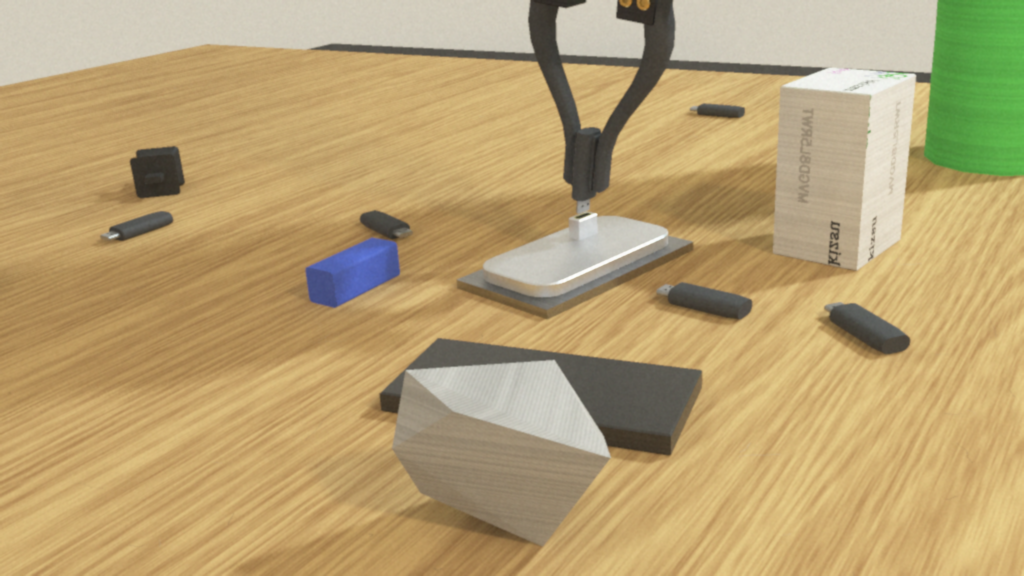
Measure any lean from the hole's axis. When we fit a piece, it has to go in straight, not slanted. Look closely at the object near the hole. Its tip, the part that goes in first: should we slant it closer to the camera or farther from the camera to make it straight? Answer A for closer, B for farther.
A
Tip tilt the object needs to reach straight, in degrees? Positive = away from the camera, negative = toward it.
-5°
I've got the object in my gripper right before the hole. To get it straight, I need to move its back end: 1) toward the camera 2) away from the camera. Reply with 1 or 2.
2
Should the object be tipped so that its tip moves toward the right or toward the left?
Its tip should move toward the right.
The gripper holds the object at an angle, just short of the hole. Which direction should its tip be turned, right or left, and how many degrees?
Right, 6 degrees
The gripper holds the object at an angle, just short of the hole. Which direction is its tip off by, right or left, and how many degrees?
Left, 6 degrees
